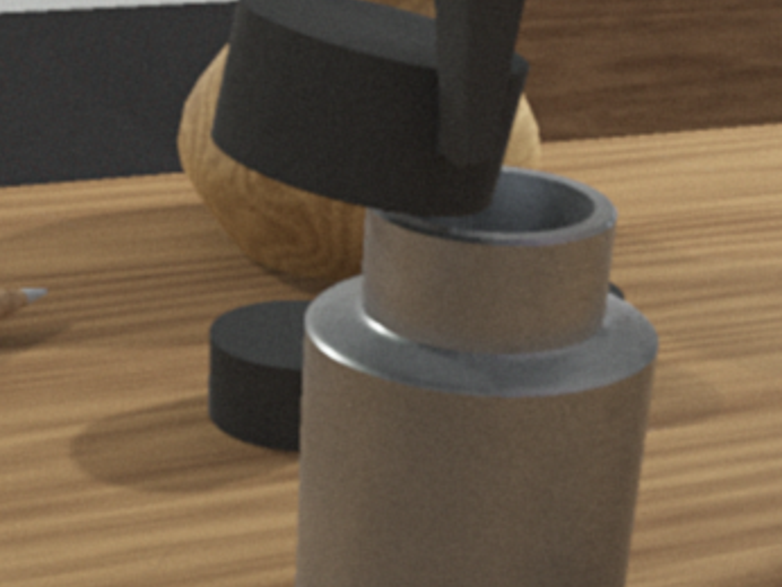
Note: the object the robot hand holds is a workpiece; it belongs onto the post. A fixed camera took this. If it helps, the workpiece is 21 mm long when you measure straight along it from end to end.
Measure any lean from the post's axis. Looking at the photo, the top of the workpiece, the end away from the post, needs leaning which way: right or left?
left
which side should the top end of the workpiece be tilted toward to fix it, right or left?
left
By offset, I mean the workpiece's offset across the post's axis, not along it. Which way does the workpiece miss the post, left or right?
left
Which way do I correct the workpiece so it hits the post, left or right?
right
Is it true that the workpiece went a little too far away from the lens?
No
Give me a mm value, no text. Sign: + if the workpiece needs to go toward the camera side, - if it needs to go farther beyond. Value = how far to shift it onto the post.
-13.0
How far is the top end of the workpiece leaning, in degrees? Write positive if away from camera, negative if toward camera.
+3°
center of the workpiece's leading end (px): (351, 166)
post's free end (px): (492, 199)
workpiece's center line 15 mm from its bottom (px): (374, 71)
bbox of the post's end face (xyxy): [372, 164, 613, 239]
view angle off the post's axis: 73 deg
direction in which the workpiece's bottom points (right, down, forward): [-0.22, 0.87, 0.45]
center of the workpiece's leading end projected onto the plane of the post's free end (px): (349, 216)
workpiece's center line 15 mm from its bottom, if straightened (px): (356, 69)
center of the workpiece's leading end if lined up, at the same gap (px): (496, 151)
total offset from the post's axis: 26.2 mm
